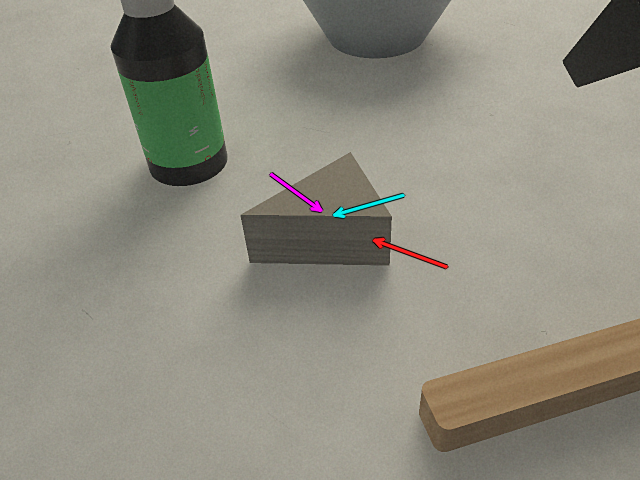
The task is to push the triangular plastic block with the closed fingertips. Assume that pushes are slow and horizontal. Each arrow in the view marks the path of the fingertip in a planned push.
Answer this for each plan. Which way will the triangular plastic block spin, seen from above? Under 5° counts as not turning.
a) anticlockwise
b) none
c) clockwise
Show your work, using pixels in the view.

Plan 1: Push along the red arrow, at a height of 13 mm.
Center of mass: [329, 217]
Path: [446, 266] to [374, 240]
Looking along the push, its line passes 1 mm right of the center of mass.
That leaves almost no lever to turn it.
Answer: b
